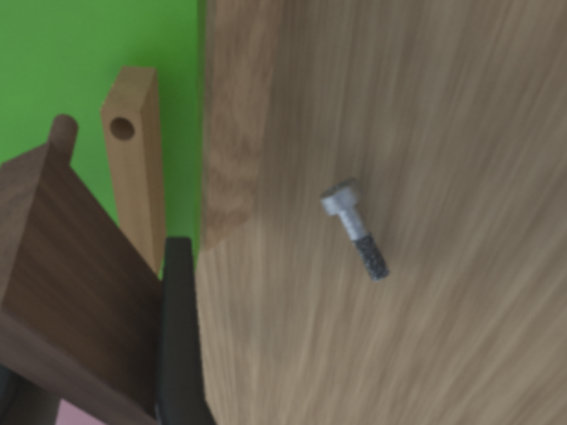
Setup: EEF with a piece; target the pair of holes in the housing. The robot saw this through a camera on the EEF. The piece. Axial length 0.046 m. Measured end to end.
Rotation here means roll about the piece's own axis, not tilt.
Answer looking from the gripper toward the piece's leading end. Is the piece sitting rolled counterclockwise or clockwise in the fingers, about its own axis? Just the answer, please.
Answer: counterclockwise
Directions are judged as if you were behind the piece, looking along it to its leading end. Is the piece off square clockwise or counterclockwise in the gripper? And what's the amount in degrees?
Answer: 24 degrees counterclockwise
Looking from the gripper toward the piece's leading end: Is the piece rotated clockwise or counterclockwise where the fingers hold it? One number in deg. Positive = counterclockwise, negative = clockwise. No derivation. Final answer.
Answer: 24
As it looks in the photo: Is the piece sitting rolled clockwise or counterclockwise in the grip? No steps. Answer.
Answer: counterclockwise
